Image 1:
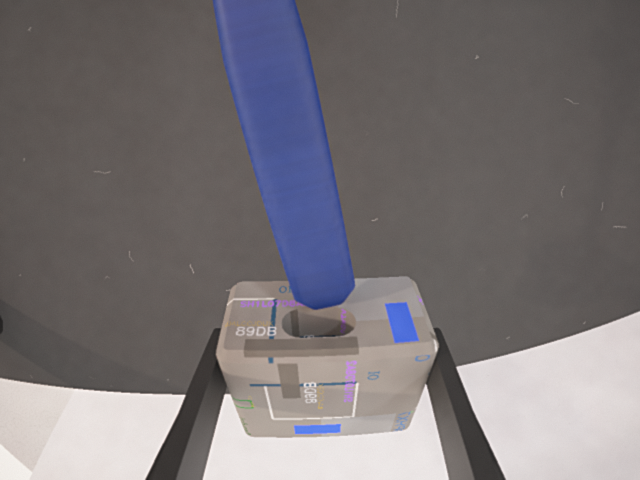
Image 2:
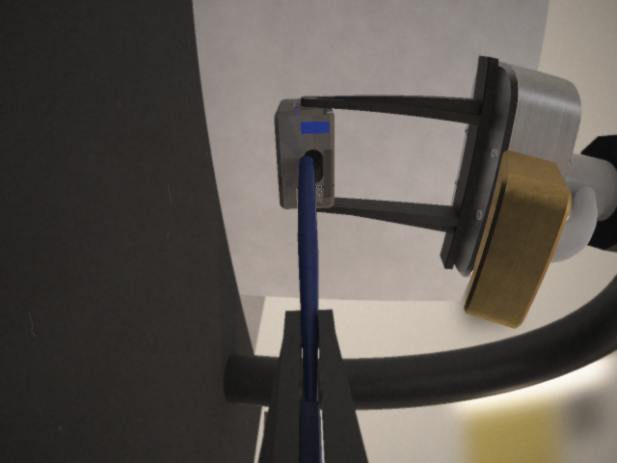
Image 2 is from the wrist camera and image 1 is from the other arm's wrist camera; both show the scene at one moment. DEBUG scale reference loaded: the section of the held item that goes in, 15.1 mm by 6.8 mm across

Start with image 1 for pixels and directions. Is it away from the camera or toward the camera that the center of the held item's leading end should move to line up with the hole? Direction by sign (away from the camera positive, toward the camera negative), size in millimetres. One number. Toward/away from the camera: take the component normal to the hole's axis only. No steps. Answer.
-3
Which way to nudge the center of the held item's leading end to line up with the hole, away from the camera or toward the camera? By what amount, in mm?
3 mm toward
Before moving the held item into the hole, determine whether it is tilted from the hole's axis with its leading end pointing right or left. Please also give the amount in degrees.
11° right
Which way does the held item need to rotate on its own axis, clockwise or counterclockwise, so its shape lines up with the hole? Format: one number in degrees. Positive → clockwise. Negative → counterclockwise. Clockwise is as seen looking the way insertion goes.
4
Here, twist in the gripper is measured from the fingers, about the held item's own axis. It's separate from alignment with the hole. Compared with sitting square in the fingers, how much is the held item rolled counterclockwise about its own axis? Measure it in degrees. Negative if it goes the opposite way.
4
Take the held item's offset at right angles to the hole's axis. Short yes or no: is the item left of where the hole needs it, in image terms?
No
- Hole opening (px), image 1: (318, 322)
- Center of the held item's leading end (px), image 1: (327, 301)
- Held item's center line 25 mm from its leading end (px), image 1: (304, 213)
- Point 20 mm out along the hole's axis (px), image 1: (317, 255)
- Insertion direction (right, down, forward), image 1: [0.01, 0.85, 0.53]
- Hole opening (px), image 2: (313, 166)
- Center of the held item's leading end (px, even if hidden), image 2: (306, 165)
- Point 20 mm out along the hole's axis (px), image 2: (314, 181)
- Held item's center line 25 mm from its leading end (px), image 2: (307, 194)
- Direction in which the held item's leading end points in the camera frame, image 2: [-0.02, -0.65, 0.76]
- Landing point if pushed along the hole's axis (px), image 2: (306, 162)
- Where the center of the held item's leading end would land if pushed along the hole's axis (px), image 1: (327, 312)
